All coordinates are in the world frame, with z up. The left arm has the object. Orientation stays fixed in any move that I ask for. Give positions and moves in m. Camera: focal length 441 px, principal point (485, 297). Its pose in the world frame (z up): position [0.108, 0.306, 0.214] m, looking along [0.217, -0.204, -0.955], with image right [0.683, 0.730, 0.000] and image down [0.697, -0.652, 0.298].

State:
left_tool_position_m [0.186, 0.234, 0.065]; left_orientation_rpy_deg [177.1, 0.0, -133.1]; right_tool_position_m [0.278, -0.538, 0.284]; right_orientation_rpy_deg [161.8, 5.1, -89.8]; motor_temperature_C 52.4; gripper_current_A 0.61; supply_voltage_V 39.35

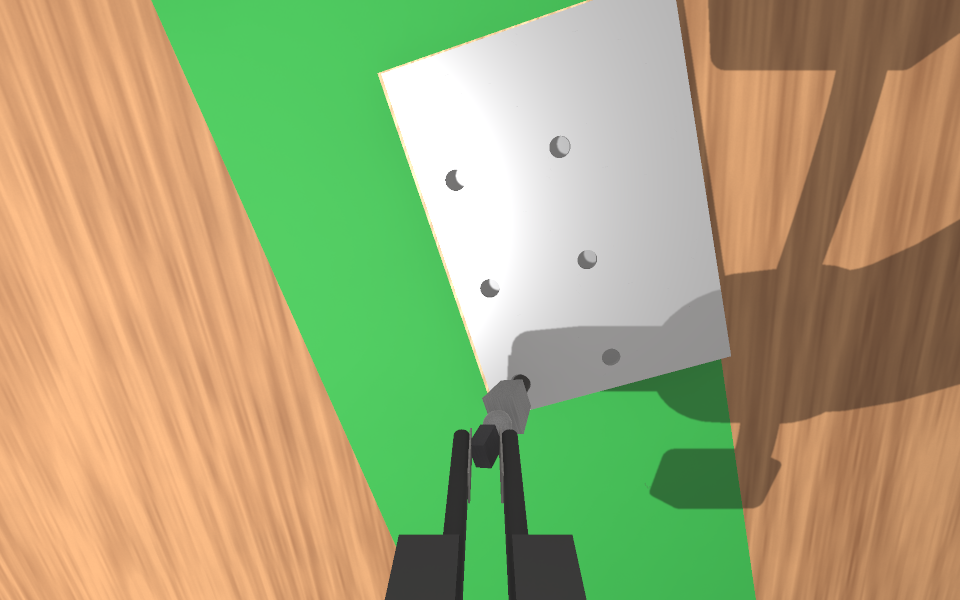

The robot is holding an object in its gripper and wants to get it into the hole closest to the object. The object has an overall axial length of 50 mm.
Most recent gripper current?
0.61 A
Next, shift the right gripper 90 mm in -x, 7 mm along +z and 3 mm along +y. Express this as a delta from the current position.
[-0.090, 0.003, 0.007]
